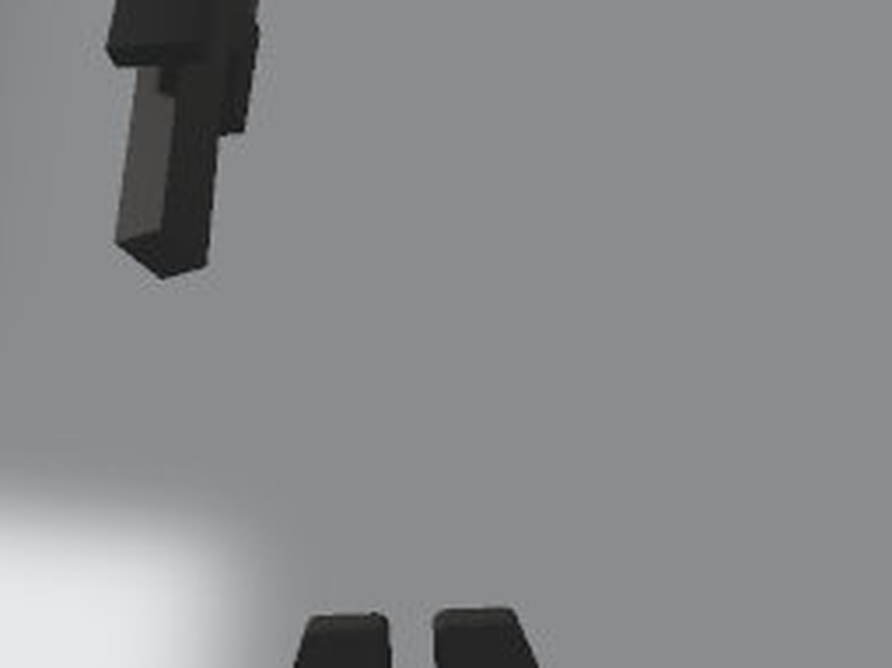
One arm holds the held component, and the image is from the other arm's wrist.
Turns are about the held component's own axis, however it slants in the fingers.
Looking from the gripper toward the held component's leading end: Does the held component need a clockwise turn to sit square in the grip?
no

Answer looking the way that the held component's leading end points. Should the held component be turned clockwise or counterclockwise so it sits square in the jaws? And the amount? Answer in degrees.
16 deg counterclockwise

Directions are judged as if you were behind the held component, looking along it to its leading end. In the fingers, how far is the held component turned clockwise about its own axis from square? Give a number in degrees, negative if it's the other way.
+16
